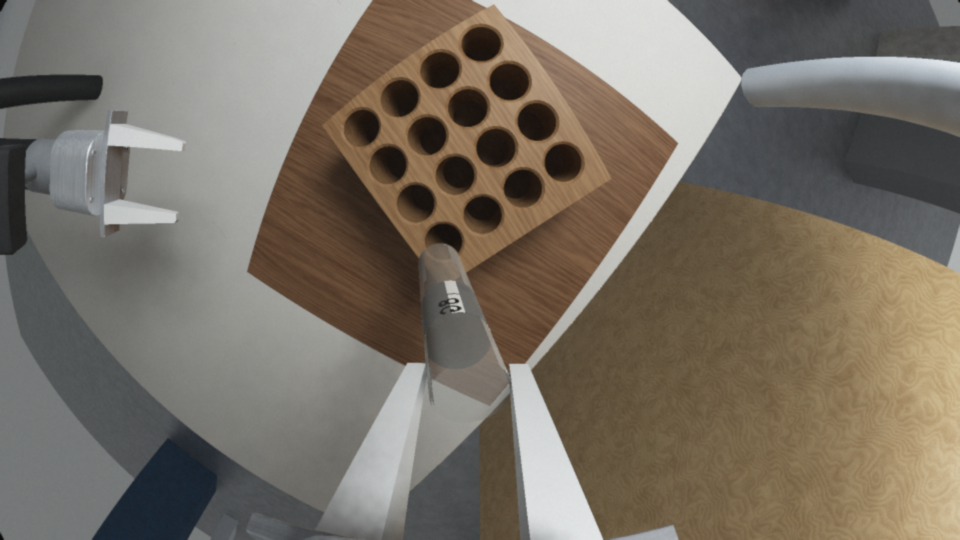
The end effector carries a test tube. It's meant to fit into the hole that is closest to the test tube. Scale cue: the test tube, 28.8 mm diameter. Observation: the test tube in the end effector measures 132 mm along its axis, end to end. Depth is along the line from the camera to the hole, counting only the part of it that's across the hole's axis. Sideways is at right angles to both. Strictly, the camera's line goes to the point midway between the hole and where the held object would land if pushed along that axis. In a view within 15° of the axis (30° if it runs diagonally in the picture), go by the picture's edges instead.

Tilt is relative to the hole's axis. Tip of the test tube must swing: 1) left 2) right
2
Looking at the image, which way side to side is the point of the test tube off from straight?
Left
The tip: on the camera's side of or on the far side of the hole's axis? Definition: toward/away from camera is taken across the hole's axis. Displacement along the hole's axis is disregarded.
far side
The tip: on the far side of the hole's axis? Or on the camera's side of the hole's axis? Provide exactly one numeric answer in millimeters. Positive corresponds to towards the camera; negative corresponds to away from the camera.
-5.1
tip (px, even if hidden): (439, 263)
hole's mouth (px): (443, 242)
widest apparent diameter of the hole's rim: 38 px
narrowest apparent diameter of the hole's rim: 36 px
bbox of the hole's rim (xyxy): [424, 223, 462, 260]
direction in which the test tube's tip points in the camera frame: [-0.19, -0.36, 0.91]
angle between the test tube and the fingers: 11°
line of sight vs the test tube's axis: 20°
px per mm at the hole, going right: 1.3
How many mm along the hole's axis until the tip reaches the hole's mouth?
Unclear at this size: about 21 to 49 mm. A closer look would help.
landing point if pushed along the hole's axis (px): (444, 249)
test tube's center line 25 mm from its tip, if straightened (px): (434, 275)
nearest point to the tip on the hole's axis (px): (438, 255)
